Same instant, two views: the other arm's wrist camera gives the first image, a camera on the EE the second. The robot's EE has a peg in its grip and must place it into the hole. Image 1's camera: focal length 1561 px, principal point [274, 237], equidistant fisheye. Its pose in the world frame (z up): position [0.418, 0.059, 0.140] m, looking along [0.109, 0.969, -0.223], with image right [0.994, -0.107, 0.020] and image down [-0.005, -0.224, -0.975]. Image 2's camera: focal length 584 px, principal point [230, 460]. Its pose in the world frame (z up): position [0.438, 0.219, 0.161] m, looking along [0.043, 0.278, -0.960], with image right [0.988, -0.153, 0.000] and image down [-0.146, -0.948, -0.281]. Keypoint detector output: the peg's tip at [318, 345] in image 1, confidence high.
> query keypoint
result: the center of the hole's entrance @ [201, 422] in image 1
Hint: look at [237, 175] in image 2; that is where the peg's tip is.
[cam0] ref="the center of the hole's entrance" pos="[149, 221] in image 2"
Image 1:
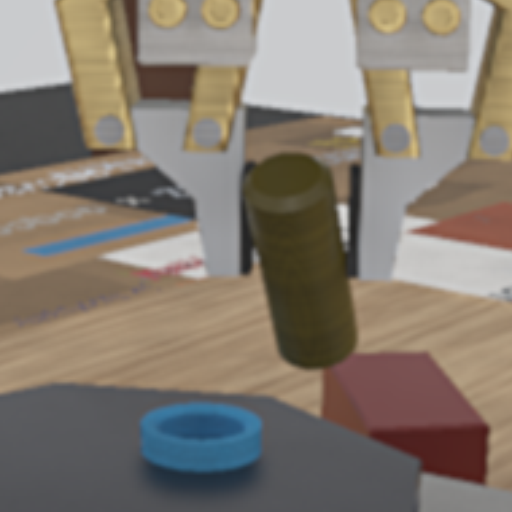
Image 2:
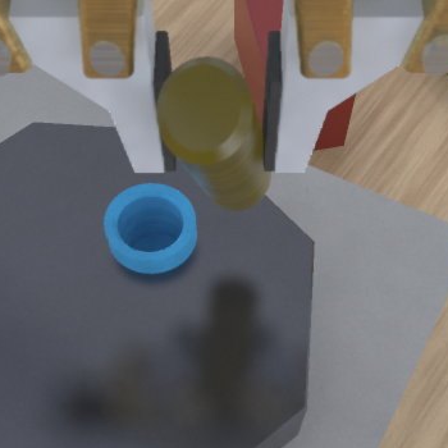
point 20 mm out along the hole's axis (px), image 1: [202, 310]
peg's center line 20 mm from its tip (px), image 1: [302, 258]
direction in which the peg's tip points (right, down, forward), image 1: [0.15, 0.74, 0.66]
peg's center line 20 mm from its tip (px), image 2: [221, 145]
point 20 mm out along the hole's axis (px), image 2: [136, 151]
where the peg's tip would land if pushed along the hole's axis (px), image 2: [236, 224]
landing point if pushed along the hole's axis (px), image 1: [316, 428]
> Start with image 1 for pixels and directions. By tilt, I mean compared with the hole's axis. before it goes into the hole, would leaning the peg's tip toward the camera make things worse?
no
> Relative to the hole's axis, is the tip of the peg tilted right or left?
right
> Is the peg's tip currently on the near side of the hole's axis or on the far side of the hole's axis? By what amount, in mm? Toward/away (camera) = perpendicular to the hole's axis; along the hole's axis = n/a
1.9 mm to the near side
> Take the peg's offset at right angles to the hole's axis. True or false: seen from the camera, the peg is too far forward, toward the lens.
True
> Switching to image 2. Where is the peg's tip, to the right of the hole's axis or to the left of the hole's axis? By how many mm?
19.4 mm right
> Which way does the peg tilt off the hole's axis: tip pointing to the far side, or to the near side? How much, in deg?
28 degrees to the far side
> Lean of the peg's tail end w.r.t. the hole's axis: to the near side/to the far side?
near side
